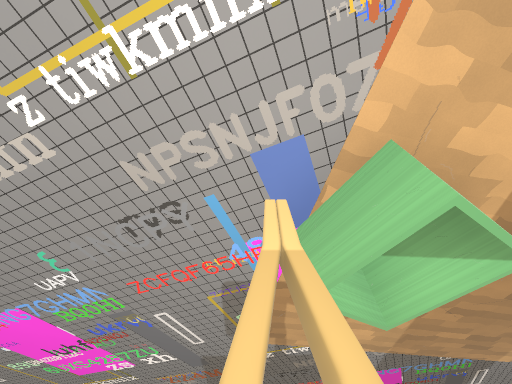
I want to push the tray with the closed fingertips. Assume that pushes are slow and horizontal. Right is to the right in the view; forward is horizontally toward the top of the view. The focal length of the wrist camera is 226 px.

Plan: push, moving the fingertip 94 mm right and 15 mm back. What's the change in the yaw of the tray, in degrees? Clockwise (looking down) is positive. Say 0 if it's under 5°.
36

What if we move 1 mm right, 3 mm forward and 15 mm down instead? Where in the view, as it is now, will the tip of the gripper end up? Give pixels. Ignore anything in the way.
(275, 185)

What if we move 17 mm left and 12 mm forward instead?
(236, 190)

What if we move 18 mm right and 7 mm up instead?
(318, 221)

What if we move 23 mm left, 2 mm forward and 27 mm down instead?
(229, 176)
